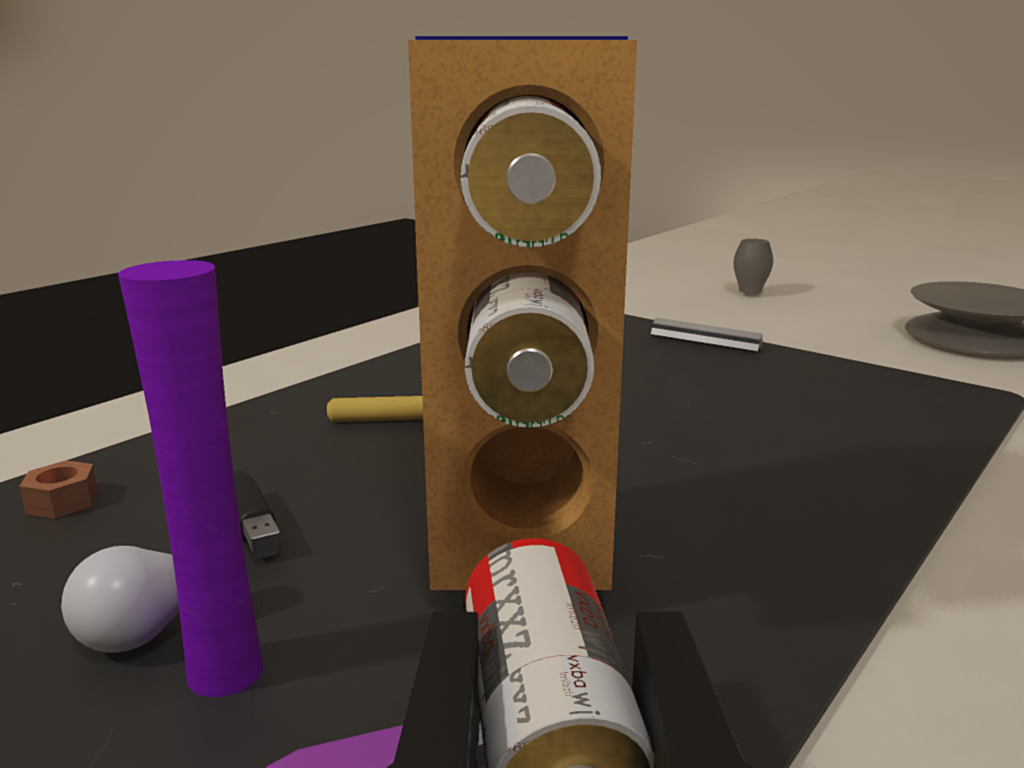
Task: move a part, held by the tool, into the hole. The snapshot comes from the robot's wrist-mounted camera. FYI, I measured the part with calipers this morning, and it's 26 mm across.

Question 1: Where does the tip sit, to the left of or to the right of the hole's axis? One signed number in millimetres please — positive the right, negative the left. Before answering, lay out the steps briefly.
Tip at (528, 592), hole at (527, 482)
Gap along the axis ≈ 36.4 mm
Pushed straight in, it lands at (526, 506)
Its miss has a component of 1.4 px to the left
Scale that way ≈ 4.11 px/mm
Offset = 1.4 / 4.11 = 0.3 mm
So: -0.3
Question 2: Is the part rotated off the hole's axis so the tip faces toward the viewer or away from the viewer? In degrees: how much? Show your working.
Tip at (528, 592)
30 mm back along its center line: (553, 694)
If it were straight, that would be at (531, 693)
The difference has a component of 2.2 px away from the viewer
At about 4.7 px/mm, that's 2.2 / 4.7 = 0.5 mm
Its rear end leans asin(0.5 / 30) = 1° that way, so its tip points toward the viewer
So: toward, 1 deg
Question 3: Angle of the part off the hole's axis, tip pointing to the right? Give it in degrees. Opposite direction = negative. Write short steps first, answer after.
Tip at (528, 592)
30 mm back along its center line: (553, 694)
If it were straight, that would be at (531, 693)
The difference has a component of 21.8 px to the right
At about 5.82 px/mm, that's 21.8 / 5.82 = 3.7 mm
Its rear end leans asin(3.7 / 30) = 7° that way, so its tip points to the left
So: -7
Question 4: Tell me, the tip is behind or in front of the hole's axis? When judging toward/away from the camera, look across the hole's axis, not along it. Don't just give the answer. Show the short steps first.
Tip at (528, 592), hole at (527, 482)
Gap along the axis ≈ 36.4 mm
Pushed straight in, it lands at (526, 506)
Its miss has a component of 23.7 px away from the viewer
Scale that way ≈ 3.66 px/mm
Offset = 23.7 / 3.66 = 6.5 mm
So: behind
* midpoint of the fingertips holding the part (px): (556, 667)
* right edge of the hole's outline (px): (584, 481)
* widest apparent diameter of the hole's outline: 115 px
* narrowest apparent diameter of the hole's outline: 102 px
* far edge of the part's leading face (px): (529, 644)
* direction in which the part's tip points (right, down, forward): [-0.12, -0.36, 0.92]
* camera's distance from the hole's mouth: 20.8 cm
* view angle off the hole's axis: 27 deg
